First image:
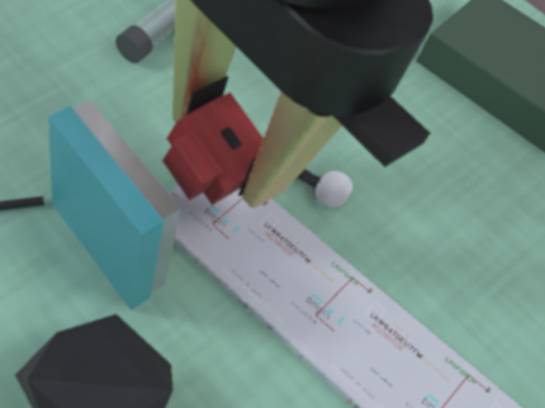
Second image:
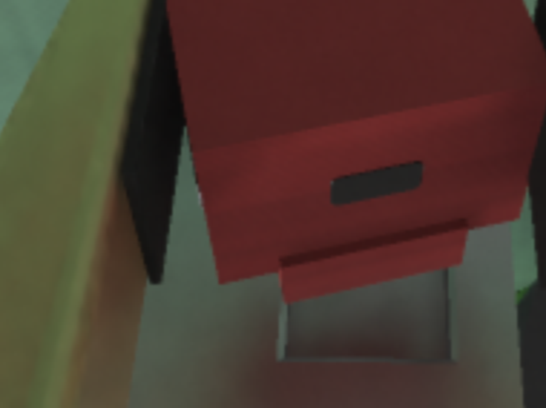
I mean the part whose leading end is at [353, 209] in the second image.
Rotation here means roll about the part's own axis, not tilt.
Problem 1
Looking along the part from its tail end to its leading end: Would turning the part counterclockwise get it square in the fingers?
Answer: No

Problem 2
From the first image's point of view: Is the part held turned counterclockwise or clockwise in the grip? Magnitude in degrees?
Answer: 14 degrees clockwise

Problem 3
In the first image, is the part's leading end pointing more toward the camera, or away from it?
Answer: Toward

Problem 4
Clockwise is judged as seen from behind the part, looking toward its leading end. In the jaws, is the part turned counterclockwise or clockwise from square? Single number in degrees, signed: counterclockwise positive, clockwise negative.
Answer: +14
